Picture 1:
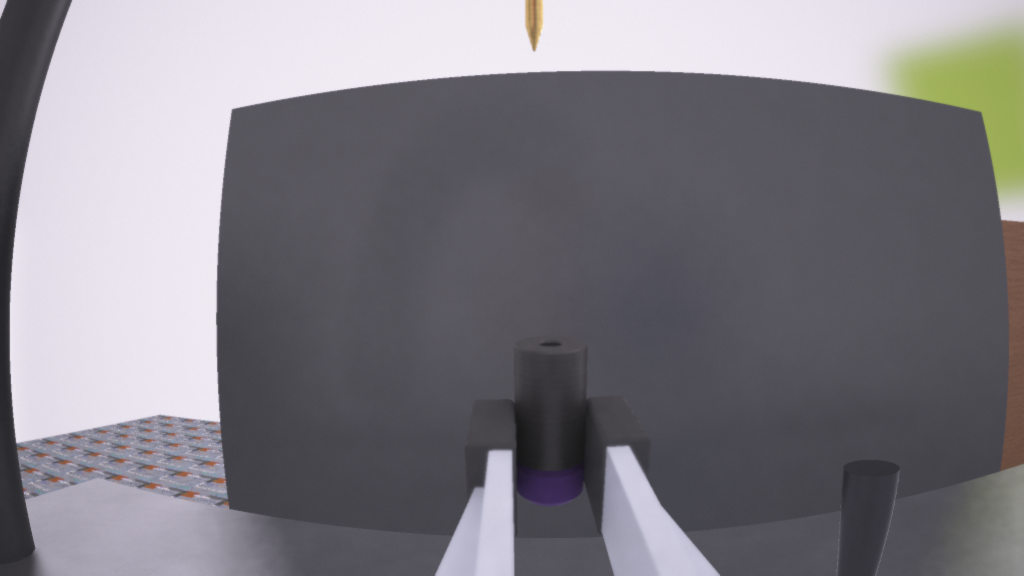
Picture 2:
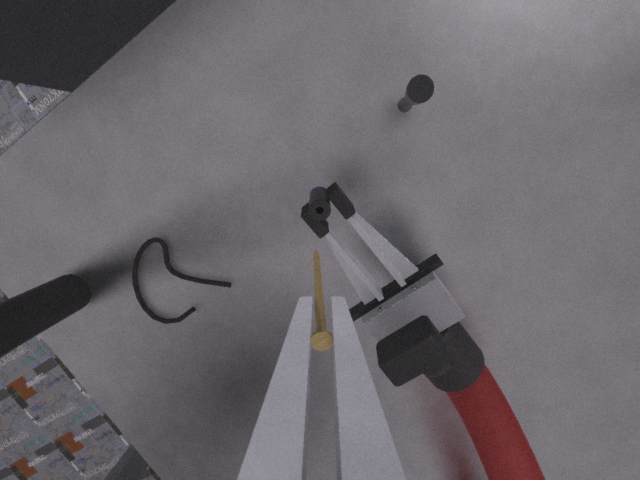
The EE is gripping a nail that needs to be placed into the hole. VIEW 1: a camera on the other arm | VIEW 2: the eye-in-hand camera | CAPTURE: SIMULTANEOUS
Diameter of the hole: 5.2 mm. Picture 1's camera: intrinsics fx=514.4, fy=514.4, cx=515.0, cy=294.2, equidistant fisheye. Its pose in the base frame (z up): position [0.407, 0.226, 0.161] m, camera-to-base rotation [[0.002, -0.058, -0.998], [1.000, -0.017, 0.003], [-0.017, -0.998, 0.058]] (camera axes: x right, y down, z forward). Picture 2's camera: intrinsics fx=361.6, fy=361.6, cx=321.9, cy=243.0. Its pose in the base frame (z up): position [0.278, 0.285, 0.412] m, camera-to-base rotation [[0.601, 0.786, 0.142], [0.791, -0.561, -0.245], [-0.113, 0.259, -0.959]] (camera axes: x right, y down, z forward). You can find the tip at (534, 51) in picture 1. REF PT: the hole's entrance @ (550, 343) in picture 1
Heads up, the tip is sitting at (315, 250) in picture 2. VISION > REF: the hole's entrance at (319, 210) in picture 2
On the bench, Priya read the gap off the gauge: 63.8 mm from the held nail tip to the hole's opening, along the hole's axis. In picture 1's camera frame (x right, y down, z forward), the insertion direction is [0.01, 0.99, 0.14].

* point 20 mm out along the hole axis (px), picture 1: (550, 251)
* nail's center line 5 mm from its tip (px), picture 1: (534, 30)
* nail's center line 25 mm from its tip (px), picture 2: (317, 273)
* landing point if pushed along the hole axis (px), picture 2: (316, 212)
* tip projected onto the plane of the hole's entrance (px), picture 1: (538, 343)
